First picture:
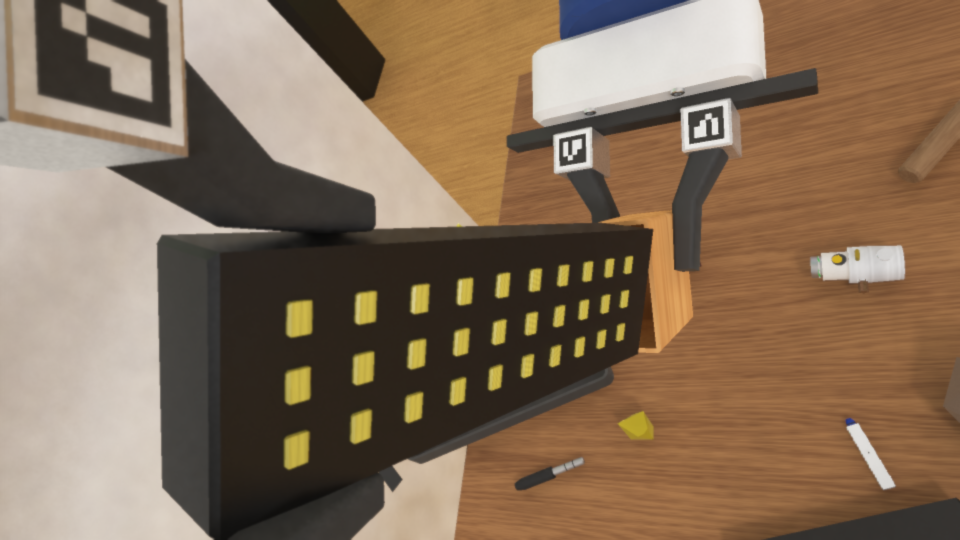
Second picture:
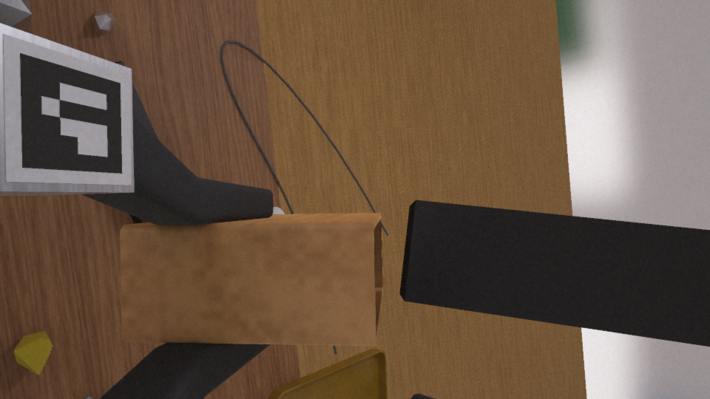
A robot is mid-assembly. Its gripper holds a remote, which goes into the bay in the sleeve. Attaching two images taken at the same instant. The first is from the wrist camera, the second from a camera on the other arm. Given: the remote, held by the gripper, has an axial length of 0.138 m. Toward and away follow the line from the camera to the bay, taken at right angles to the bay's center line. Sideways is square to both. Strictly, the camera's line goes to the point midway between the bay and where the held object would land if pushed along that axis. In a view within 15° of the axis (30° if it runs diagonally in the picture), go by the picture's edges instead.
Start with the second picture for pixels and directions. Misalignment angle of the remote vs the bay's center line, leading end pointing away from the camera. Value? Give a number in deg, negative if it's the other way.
4
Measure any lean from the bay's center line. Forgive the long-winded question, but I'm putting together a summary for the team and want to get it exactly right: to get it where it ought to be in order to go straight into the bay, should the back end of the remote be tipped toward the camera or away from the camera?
Away
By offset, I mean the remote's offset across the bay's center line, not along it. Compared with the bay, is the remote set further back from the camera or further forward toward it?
Further forward
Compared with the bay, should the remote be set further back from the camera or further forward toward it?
Further back
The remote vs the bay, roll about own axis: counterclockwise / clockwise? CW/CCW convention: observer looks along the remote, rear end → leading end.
clockwise
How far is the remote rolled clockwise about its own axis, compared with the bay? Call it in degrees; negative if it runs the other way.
11
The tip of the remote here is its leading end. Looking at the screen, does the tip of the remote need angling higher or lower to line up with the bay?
Lower
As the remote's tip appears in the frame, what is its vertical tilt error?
Tip tilted up
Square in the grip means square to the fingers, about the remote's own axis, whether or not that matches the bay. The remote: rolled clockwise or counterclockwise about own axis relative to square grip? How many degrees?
clockwise, 10 degrees
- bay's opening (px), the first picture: [620, 288]
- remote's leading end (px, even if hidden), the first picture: [620, 287]
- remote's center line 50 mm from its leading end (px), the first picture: [534, 306]
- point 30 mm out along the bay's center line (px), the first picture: [588, 306]
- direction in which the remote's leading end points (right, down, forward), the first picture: [0.65, -0.08, 0.76]
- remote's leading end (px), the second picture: [408, 255]
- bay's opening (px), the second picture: [379, 264]
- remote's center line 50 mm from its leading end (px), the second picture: [647, 286]
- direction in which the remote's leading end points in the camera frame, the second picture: [-0.98, -0.10, 0.19]
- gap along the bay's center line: 7 mm
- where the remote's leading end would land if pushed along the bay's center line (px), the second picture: [378, 255]
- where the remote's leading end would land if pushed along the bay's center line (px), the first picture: [626, 283]
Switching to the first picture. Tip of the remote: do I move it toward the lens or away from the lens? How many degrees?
Away from the lens, 4°
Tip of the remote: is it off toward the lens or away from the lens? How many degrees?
Toward the lens, 4°
